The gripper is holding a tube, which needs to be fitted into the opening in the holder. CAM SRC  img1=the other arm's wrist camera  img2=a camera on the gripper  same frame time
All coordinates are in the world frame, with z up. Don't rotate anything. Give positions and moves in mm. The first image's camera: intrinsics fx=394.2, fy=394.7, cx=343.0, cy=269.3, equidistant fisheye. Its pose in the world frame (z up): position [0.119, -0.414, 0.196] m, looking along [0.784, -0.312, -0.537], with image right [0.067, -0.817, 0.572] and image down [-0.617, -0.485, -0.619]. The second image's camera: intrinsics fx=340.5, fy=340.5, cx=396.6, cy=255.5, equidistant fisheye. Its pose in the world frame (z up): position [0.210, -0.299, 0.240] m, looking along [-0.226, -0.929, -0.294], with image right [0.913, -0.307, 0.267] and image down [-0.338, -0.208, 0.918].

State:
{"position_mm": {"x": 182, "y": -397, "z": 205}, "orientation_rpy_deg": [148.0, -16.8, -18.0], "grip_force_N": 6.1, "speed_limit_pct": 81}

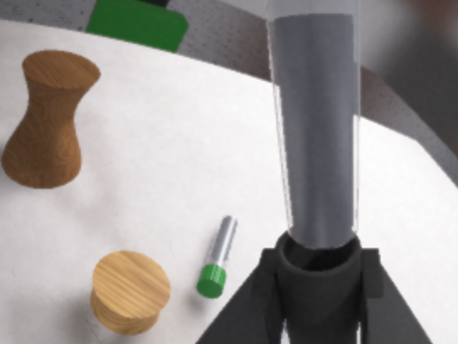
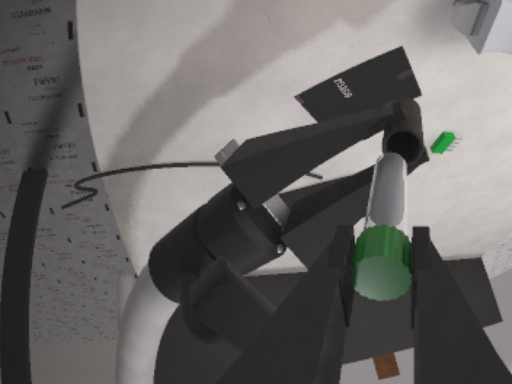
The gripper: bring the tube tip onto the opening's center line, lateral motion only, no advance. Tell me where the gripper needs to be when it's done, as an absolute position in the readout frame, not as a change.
{"x": 189, "y": -395, "z": 204}
